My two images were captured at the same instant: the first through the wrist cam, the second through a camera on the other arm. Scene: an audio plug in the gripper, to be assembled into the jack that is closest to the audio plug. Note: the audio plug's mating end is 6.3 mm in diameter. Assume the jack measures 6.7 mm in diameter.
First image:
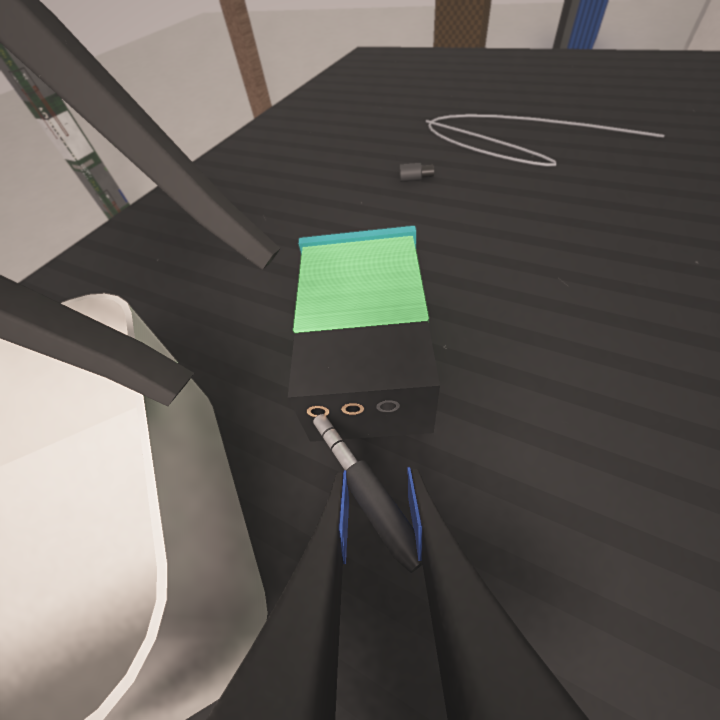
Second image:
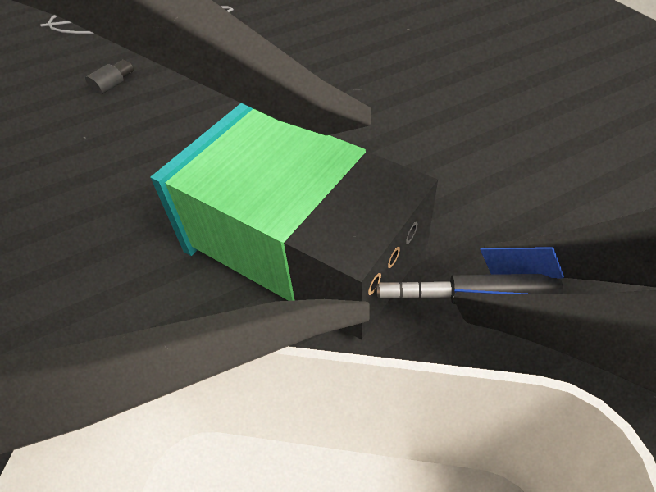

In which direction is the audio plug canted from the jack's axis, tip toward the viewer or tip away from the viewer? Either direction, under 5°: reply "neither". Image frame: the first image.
away

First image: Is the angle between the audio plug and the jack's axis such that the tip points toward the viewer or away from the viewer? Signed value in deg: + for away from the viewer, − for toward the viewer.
9.0

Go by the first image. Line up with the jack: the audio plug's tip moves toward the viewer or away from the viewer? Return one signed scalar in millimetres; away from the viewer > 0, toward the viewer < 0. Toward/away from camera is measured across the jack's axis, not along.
-3

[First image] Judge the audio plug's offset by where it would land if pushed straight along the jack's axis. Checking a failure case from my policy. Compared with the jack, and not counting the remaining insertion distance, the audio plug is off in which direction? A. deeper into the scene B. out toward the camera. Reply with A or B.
A

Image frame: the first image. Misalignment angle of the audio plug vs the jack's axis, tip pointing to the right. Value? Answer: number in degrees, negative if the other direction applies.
-30.9

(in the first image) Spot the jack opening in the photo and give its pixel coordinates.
(318, 411)

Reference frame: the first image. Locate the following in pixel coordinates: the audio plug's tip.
(318, 417)

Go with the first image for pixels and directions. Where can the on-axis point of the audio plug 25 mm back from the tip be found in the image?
(347, 460)

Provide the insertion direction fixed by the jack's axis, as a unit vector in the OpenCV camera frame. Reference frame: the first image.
[-0.03, -0.80, 0.60]

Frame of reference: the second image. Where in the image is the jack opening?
(374, 284)

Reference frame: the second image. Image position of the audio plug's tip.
(377, 290)

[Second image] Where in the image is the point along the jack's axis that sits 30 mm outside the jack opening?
(443, 318)

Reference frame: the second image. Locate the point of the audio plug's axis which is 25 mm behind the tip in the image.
(439, 289)

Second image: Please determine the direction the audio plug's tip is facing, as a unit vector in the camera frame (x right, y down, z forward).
[-1.00, 0.02, 0.08]

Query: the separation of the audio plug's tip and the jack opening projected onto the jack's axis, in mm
1

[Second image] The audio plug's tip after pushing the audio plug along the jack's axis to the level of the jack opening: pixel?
(374, 289)

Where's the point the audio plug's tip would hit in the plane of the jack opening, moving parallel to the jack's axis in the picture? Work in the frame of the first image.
(318, 415)

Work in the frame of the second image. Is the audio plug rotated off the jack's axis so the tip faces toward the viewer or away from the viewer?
toward

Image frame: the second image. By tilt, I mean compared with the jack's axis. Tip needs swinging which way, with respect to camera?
Away from the camera.

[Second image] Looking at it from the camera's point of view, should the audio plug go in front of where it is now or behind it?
front

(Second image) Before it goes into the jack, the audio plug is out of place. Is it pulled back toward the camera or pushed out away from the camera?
Pushed out
